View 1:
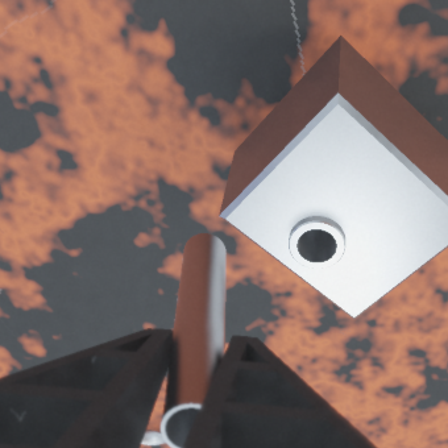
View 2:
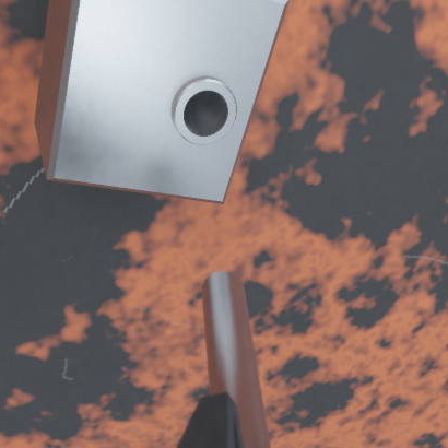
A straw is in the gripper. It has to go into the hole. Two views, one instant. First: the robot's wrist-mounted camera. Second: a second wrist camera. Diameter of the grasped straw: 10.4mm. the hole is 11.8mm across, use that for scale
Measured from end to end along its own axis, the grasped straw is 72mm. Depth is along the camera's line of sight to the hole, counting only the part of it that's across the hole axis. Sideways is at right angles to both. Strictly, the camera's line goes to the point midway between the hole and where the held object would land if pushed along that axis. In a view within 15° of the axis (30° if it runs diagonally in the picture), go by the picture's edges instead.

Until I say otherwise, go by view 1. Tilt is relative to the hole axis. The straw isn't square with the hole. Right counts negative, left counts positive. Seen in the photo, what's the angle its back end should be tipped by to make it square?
5.6°
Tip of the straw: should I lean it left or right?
Right.
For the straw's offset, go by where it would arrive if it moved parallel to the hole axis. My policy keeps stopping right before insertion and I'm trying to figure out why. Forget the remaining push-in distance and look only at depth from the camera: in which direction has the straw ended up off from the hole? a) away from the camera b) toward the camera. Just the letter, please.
b
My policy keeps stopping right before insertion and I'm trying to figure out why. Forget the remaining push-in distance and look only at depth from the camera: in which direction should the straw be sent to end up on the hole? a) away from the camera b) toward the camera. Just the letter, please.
a
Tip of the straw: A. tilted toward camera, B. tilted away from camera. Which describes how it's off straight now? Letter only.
B
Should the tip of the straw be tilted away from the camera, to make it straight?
No
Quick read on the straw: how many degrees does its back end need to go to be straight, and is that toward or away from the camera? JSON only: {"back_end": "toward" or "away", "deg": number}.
{"back_end": "away", "deg": 12.6}
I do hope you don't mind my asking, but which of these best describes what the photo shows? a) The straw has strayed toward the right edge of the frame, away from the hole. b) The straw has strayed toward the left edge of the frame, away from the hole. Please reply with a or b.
b
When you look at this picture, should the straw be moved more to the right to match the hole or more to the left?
right
